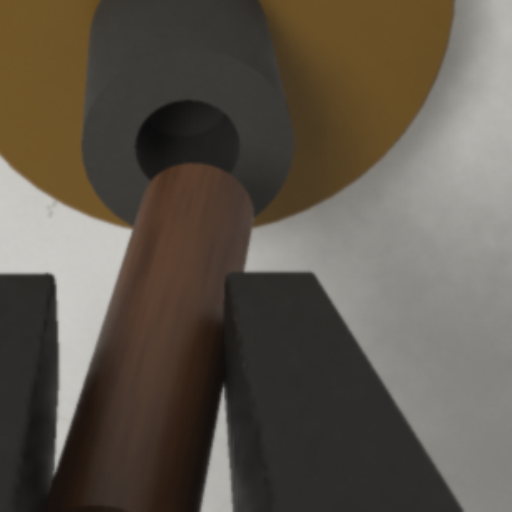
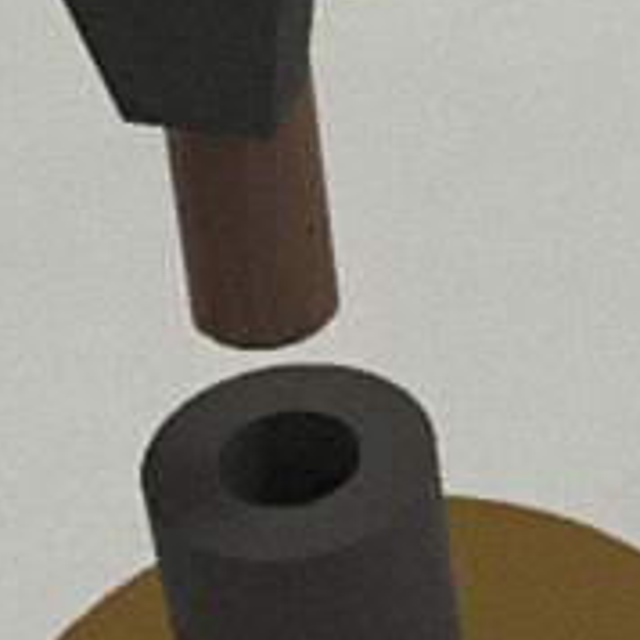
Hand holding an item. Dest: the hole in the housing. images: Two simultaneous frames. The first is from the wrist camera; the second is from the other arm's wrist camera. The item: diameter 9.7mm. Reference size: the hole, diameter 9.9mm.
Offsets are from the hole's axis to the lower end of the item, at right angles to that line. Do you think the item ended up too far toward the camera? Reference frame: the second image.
Yes
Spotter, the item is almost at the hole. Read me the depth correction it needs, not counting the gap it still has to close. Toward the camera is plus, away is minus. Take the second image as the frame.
-0.7 mm
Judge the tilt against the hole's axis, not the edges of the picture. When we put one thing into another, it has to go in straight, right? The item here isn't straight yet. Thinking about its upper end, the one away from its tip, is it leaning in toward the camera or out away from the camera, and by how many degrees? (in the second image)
Out away from the camera, 10 degrees.
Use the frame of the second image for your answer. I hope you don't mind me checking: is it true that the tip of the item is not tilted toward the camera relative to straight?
No
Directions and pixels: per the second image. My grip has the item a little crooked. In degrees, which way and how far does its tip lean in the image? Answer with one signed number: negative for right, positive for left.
2°
